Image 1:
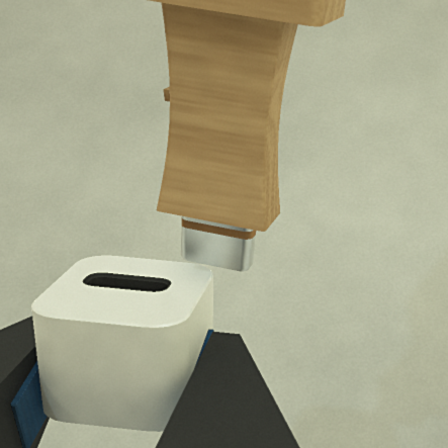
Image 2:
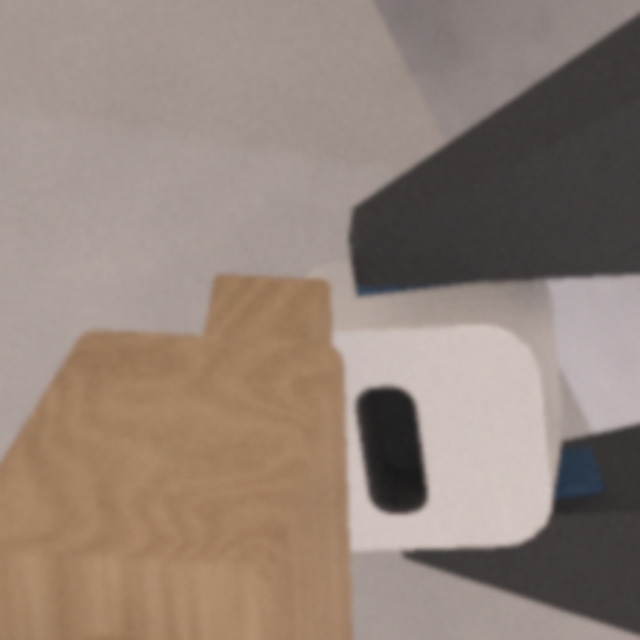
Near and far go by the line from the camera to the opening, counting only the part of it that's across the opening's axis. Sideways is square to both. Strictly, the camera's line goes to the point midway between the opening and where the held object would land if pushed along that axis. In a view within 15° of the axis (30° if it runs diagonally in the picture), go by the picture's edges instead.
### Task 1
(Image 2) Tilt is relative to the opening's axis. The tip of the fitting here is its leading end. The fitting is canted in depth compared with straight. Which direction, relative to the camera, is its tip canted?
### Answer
Away from the camera
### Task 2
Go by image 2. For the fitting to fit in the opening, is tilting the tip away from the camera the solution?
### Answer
No
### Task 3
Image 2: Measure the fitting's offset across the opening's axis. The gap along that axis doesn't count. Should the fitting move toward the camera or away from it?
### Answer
away
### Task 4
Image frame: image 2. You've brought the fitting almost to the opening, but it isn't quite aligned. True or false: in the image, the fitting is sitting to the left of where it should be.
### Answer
True
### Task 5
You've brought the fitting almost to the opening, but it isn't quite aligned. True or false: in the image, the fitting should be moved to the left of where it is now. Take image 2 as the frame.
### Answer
False
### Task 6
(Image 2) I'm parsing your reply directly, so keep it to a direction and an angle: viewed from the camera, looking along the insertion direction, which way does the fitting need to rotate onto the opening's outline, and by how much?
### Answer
counterclockwise 6°
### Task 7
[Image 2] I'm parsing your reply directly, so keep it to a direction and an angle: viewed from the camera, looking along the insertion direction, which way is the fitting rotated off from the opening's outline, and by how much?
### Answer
clockwise 6°
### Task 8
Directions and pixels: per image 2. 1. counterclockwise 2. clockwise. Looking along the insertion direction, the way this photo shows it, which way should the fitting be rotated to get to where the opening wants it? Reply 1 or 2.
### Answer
1
